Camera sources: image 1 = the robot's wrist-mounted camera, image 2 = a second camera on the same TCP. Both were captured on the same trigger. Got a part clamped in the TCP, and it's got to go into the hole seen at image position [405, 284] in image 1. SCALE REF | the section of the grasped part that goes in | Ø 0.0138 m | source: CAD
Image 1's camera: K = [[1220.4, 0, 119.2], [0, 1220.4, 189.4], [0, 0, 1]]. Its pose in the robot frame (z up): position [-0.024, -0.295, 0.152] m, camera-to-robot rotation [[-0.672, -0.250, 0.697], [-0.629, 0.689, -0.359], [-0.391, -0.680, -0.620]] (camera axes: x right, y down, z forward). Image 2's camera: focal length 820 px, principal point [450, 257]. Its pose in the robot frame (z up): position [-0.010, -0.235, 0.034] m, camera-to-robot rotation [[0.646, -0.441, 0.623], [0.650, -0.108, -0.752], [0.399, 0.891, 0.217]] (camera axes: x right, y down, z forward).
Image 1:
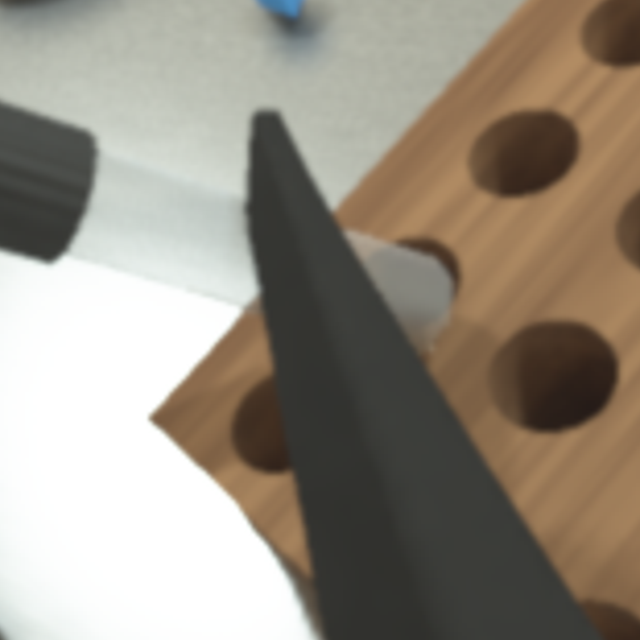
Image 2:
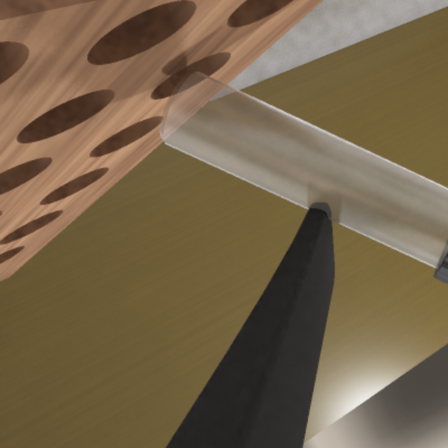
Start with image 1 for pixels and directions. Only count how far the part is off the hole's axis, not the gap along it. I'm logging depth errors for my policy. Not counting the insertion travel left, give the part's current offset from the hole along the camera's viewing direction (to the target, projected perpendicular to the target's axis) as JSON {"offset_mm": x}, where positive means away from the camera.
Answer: {"offset_mm": -9.3}
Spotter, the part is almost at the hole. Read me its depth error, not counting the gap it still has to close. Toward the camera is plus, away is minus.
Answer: +9.3 mm
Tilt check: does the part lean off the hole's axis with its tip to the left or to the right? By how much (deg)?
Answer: Right, 32.4 degrees
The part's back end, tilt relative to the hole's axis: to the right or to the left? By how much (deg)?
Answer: Left, 32.4 degrees
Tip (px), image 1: [423, 309]
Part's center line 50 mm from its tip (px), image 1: [88, 204]
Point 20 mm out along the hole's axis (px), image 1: [352, 204]
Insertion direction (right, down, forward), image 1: [0.50, 0.58, 0.65]
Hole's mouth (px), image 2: [191, 76]
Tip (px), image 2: [177, 105]
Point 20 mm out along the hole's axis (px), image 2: [250, 170]
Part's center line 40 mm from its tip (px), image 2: [389, 203]
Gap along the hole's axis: 5.0 mm
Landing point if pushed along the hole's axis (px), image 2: [161, 80]
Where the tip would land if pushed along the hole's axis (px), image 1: [436, 328]
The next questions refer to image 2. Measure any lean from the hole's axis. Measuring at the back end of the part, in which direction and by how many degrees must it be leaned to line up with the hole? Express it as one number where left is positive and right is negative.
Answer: +33.4°
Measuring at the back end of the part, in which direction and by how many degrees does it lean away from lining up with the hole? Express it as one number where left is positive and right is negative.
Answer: -33.4°
